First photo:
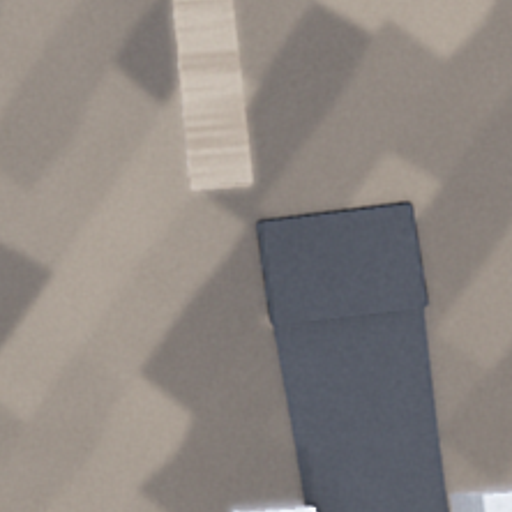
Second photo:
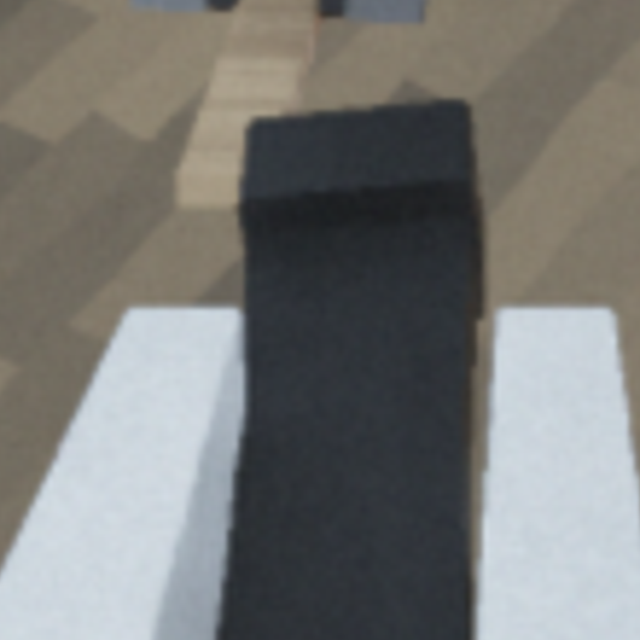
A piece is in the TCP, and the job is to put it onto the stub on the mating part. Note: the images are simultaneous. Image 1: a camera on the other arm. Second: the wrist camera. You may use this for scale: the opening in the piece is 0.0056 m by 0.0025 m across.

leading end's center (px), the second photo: (367, 174)

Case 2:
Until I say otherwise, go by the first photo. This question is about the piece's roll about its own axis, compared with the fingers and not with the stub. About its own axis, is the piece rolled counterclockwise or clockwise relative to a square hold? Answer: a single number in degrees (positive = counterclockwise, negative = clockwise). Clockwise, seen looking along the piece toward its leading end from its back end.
+5
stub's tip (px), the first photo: (221, 186)

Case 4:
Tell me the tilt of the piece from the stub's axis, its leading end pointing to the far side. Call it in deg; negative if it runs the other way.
-11

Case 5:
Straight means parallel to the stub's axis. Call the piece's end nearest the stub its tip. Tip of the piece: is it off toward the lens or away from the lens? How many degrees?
Toward the lens, 11°

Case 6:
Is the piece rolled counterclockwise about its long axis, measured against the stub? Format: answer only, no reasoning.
yes
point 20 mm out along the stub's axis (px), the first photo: (247, 439)

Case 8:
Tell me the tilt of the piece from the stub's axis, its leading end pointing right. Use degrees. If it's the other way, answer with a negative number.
-1

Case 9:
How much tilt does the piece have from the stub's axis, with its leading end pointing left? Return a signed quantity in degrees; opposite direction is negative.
+1
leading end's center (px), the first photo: (329, 209)
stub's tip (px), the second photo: (224, 190)
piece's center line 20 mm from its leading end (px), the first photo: (368, 467)
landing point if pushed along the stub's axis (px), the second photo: (371, 152)
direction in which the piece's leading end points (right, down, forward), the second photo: [-0.05, -0.47, 0.88]

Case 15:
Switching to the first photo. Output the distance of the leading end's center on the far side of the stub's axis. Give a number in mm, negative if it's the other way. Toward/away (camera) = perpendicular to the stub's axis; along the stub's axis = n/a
-1

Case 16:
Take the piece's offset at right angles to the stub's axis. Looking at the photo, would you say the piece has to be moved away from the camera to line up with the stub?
Yes
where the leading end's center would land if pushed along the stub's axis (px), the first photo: (324, 172)
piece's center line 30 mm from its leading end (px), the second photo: (351, 543)
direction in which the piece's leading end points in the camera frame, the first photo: [-0.12, -0.98, 0.17]
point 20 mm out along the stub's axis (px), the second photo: (173, 353)
